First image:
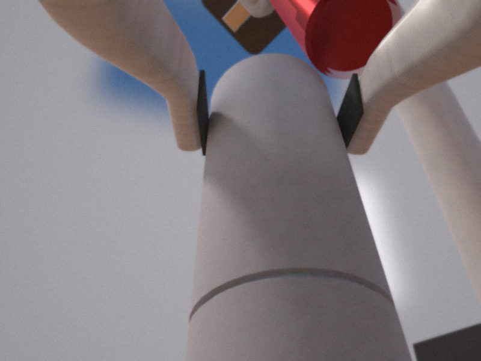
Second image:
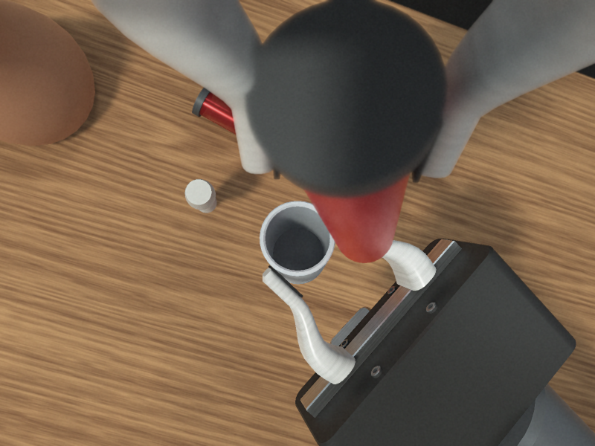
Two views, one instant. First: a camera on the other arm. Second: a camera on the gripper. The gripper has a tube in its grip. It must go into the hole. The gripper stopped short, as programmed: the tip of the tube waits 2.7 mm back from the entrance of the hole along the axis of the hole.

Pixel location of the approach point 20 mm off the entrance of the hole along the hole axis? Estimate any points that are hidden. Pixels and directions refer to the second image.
(297, 230)
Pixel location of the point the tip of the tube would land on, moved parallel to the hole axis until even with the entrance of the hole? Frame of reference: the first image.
(356, 39)
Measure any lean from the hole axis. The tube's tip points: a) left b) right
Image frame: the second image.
b
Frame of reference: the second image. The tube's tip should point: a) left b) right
a
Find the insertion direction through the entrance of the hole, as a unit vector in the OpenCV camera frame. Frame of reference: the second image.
[0.01, 0.17, 0.99]
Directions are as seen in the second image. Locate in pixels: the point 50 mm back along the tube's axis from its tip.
(360, 207)
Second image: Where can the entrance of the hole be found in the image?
(297, 237)
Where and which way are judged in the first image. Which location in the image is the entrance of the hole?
(269, 108)
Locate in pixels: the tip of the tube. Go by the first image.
(354, 34)
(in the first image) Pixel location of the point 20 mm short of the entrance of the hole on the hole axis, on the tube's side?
(265, 70)
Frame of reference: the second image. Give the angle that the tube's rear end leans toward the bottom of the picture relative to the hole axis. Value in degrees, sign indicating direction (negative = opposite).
-1
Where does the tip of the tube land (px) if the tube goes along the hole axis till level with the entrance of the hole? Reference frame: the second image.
(363, 235)
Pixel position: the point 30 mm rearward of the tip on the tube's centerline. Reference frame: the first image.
(320, 3)
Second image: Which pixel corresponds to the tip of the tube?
(364, 234)
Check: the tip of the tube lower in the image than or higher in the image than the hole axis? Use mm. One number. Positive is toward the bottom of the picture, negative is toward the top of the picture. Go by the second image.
-0.9
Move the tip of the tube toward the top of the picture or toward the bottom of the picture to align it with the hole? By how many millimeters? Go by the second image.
Down, 0.9 mm
